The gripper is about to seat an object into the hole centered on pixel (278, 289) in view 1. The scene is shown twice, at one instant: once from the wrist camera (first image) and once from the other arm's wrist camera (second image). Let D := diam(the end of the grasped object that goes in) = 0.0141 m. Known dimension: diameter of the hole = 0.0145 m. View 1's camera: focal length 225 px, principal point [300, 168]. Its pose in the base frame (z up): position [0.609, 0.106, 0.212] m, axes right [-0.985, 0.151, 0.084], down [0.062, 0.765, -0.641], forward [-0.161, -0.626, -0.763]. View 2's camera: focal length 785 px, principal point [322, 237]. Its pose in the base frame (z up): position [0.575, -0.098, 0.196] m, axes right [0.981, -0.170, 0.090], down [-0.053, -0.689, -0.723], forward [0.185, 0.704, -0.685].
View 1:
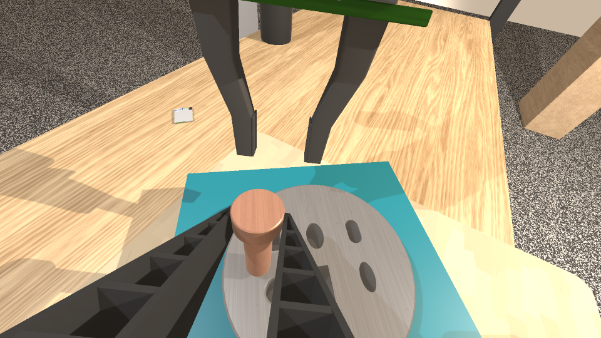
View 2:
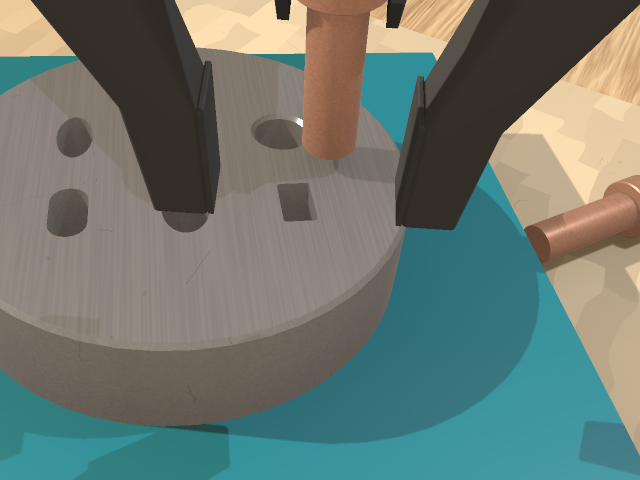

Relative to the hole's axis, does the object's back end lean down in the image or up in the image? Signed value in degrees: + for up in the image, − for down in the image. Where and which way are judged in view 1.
+5
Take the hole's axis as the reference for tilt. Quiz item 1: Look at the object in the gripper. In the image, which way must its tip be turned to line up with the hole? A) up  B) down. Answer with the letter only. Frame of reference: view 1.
A
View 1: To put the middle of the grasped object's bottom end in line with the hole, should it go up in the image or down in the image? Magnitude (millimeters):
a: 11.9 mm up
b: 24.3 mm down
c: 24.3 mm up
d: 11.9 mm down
d
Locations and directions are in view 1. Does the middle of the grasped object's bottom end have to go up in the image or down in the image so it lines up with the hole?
down
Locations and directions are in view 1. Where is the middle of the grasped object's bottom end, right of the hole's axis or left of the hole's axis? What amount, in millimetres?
12.4 mm left
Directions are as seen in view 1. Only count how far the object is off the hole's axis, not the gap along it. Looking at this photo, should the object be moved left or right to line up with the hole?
It should be moved right.
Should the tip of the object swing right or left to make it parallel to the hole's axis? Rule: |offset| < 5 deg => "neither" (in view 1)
neither
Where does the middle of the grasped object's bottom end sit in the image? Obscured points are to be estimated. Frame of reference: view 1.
[258, 264]
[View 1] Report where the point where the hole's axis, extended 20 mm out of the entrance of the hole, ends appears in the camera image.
[278, 280]
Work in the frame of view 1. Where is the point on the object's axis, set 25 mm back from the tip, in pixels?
[258, 243]
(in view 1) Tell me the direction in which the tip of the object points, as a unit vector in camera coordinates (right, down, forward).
[-0.13, 0.71, 0.69]
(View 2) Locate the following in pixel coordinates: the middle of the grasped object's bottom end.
[329, 141]
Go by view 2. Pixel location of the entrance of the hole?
[281, 131]
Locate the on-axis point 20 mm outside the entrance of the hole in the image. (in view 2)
[285, 67]
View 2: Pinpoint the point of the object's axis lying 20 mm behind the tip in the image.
[333, 79]
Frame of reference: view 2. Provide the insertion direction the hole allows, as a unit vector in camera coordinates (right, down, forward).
[-0.09, 0.72, 0.69]
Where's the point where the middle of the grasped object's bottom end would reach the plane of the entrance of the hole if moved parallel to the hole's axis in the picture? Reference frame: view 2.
[326, 160]
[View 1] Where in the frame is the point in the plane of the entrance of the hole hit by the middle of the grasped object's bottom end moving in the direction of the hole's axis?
[258, 267]
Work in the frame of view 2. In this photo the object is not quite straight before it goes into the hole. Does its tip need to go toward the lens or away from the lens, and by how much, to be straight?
Toward the lens, 6°
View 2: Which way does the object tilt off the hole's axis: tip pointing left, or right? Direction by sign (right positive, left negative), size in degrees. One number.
+2
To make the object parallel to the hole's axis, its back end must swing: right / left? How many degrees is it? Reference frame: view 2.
2 deg right
